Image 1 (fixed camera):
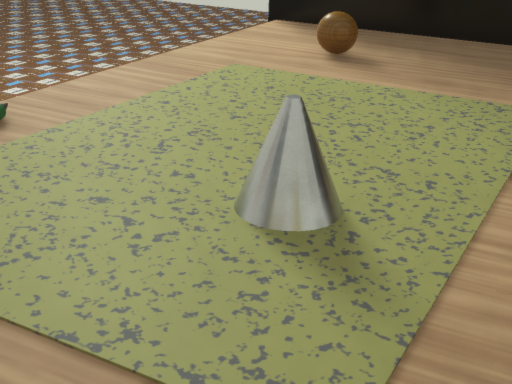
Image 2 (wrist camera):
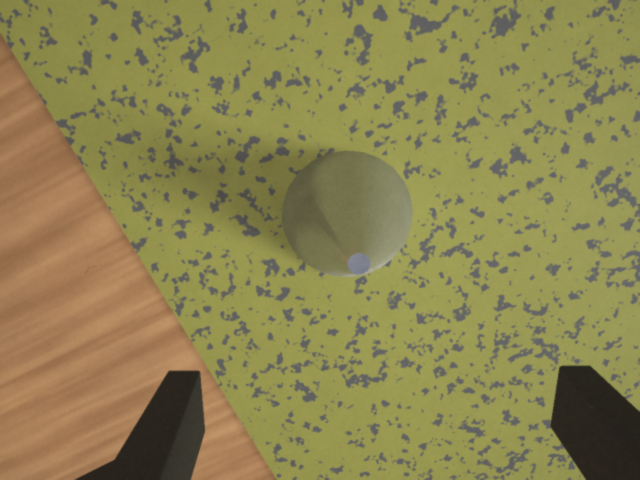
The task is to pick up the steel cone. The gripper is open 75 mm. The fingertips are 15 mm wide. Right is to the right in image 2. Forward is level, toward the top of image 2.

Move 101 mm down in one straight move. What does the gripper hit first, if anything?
Nothing

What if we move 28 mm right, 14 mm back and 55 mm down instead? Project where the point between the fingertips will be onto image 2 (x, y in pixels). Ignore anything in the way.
(445, 334)

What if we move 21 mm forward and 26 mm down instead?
(369, 264)
